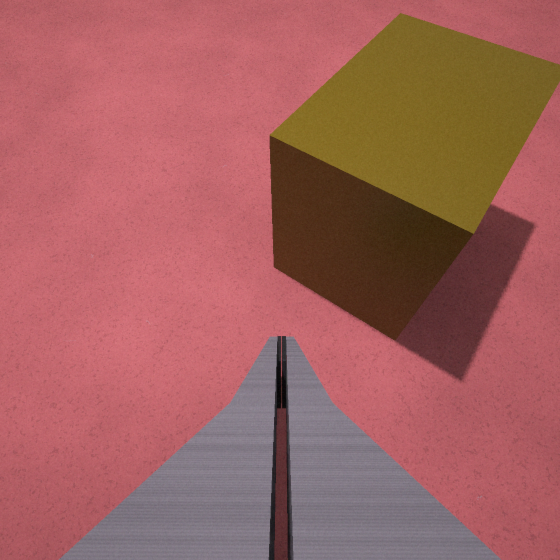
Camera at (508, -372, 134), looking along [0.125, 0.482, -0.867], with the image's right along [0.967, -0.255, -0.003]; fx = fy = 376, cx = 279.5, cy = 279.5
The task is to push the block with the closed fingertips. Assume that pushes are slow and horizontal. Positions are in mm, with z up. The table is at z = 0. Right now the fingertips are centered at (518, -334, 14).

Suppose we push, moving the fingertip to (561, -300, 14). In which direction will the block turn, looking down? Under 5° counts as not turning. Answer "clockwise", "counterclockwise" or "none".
none

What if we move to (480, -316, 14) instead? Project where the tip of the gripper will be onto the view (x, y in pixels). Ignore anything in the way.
(160, 335)
